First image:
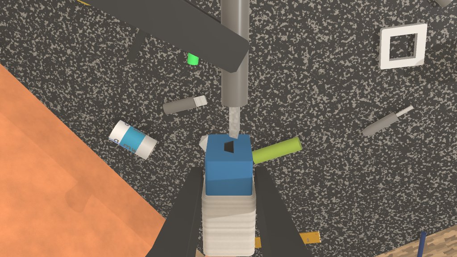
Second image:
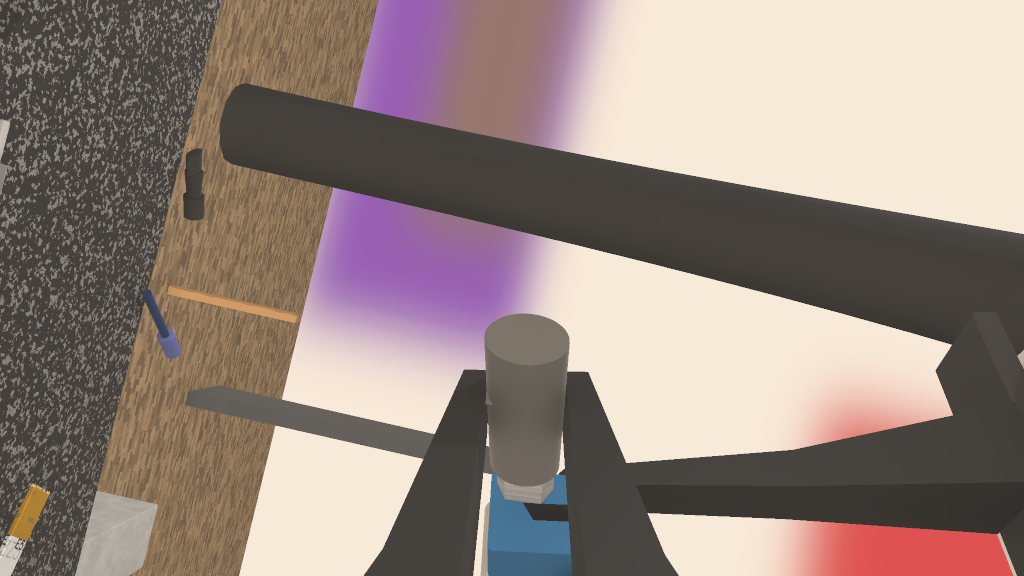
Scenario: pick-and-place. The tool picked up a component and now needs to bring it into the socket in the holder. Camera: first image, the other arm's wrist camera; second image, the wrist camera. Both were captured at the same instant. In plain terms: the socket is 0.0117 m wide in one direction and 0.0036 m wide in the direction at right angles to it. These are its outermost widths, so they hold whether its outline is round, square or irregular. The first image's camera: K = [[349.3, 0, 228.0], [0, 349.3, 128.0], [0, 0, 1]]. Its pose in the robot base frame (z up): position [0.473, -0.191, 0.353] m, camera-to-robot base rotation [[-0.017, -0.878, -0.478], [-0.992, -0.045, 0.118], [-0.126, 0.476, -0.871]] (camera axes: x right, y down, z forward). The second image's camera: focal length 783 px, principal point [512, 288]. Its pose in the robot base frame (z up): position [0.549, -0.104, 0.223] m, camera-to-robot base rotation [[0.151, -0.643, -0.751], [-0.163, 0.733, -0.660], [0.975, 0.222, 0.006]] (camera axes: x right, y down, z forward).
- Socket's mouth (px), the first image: [228, 146]
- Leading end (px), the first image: [234, 133]
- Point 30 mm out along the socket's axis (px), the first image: [228, 67]
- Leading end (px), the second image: [523, 494]
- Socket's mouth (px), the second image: [551, 512]
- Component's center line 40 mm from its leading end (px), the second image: [526, 376]
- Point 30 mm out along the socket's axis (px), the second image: [562, 432]
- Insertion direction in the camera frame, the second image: [-0.02, 0.67, 0.74]
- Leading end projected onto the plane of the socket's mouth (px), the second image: [523, 501]
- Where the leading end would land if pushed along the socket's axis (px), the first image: [234, 140]
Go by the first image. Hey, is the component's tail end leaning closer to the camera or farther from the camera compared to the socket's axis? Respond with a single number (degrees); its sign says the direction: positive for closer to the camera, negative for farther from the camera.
-1
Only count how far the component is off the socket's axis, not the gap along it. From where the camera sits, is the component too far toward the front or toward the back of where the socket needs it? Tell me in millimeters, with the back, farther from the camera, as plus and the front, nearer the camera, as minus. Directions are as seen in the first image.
+5.7 mm
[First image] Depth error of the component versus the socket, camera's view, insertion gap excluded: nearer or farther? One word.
farther
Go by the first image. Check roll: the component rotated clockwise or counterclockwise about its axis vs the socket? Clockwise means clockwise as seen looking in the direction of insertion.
Clockwise
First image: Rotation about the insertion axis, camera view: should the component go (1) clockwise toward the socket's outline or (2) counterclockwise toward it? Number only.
2
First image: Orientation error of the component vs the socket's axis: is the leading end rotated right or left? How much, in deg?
0°
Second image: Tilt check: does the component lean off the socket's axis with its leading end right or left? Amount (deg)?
Right, 1°
